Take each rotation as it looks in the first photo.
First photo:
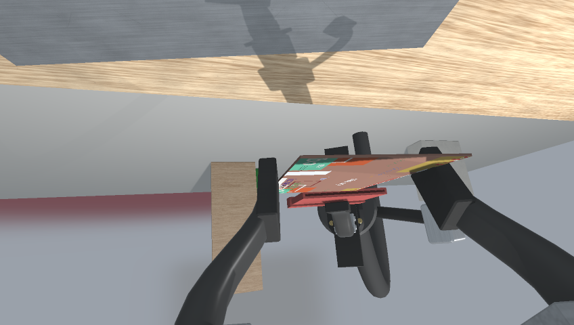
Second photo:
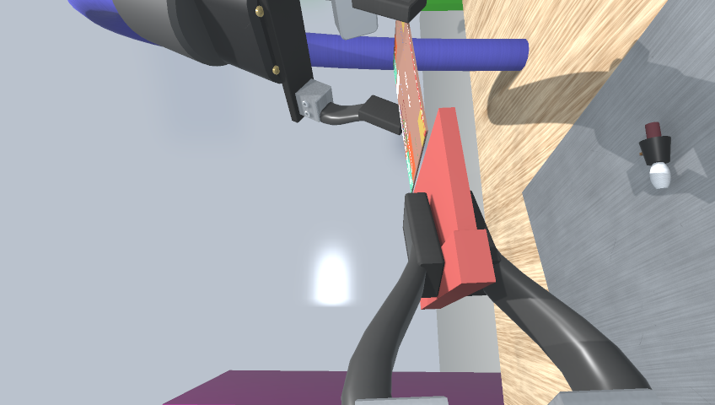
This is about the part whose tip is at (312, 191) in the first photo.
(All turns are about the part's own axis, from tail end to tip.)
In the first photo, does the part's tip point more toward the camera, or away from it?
Away
